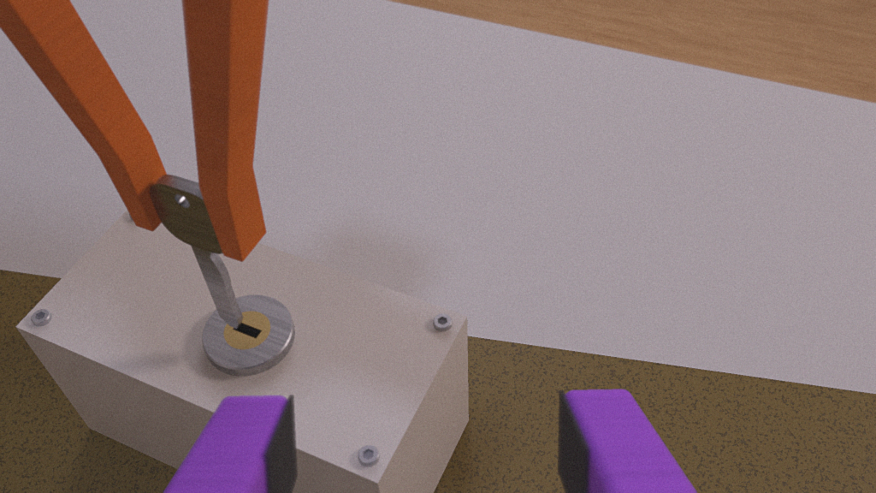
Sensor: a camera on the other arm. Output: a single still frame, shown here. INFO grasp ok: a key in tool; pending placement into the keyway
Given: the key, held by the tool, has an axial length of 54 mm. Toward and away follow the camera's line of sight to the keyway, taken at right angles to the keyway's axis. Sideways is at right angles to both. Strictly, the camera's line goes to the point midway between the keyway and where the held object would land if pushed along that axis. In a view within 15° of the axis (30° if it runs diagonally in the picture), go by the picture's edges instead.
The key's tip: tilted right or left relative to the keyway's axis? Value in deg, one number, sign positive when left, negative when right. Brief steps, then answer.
Tip at (235, 324)
50 mm back along its center line: (186, 196)
If it were straight, that would be at (189, 201)
The difference has a component of 1.3 px left
At about 4.37 px/mm, that's 1.3 / 4.37 = 0.3 mm
Its rear end leans asin(0.3 / 50) = 0° that way
Answer: 0
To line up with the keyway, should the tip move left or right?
right
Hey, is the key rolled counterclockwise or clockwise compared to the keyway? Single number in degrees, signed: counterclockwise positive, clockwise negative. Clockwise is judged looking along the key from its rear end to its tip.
0
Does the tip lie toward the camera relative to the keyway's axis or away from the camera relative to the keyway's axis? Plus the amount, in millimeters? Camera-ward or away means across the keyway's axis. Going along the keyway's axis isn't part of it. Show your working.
Tip at (235, 324), keyway at (247, 330)
Gap along the axis ≈ 6.9 mm
Pushed straight in, it lands at (241, 338)
Its miss has a component of 5.5 px toward the camera
Scale that way ≈ 2.74 px/mm
Offset = 5.5 / 2.74 = 2.0 mm
Answer: toward, 2.0 mm
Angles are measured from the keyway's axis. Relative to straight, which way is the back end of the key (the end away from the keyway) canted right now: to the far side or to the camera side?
Far side
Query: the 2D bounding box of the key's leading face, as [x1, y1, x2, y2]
[230, 319, 241, 328]
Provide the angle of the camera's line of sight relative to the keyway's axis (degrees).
38 degrees
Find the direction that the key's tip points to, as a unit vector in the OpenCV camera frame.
[0.06, 0.67, 0.74]
